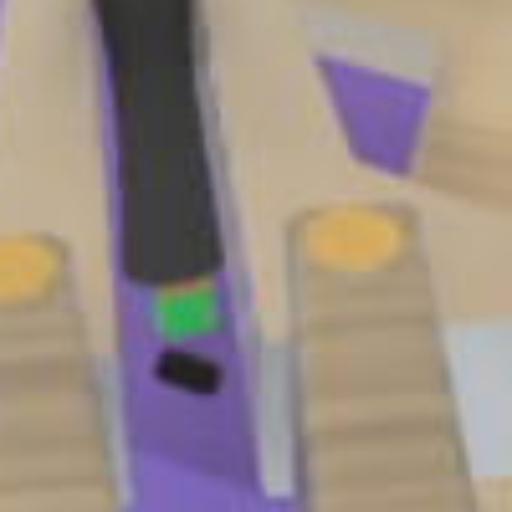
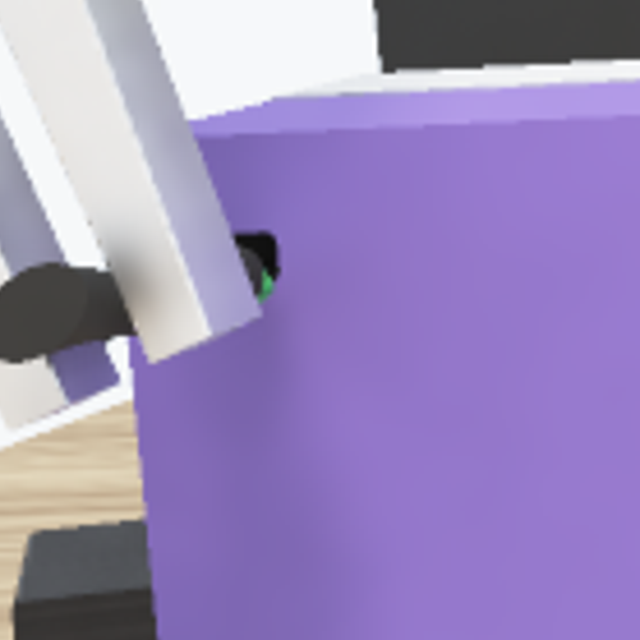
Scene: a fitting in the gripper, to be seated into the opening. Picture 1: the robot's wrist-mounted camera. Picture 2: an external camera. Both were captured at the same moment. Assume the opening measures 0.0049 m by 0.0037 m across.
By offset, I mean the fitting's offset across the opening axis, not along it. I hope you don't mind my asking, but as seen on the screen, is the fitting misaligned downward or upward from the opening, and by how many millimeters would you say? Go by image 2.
Downward, 2.1 mm
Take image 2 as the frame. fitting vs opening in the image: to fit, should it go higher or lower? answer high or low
high
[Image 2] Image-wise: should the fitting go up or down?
Up
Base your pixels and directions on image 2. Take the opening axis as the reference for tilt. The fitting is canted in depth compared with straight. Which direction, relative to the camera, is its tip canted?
Away from the camera
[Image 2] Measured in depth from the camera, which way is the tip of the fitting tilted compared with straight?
Away from the camera
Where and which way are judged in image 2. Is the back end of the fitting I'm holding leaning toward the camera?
Yes.
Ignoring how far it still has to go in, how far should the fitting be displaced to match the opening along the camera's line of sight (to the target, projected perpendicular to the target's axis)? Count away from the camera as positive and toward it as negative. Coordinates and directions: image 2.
+1.0 mm
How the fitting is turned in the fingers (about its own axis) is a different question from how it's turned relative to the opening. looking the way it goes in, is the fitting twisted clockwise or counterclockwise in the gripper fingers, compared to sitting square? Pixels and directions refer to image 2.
counterclockwise
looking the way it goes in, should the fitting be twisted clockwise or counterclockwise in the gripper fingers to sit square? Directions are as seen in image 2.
clockwise
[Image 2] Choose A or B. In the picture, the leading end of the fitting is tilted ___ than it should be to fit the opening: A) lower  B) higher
A
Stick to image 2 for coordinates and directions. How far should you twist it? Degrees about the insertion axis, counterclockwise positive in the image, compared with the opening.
-31
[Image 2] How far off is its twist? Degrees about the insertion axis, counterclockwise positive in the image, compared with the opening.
+31
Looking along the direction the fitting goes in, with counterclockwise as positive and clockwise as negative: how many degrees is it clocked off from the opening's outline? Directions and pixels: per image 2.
31°
